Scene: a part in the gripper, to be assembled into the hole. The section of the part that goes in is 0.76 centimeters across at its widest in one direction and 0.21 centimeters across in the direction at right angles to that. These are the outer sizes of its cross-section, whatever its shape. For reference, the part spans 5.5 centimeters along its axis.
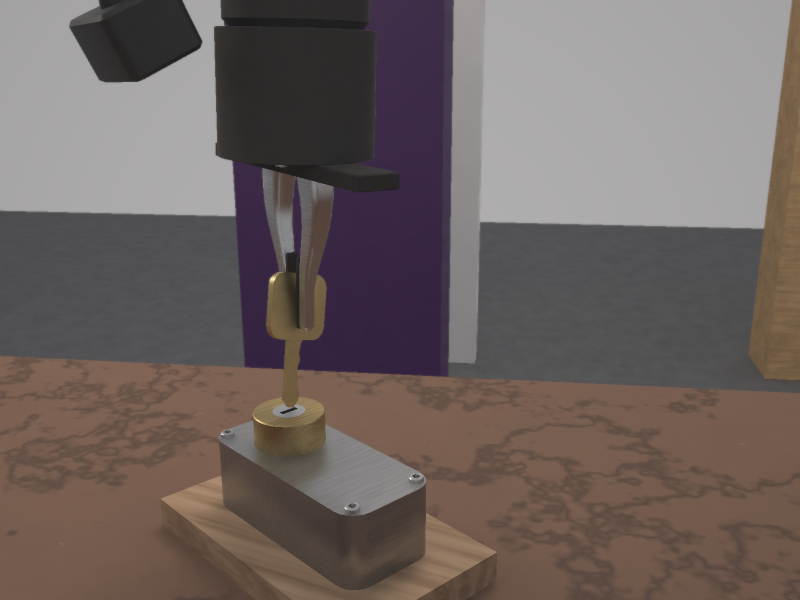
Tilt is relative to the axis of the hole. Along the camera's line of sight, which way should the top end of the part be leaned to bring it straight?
Toward the camera
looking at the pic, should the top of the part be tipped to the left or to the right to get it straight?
left
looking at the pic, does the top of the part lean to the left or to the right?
right
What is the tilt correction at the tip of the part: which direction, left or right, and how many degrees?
Right, 6.4°
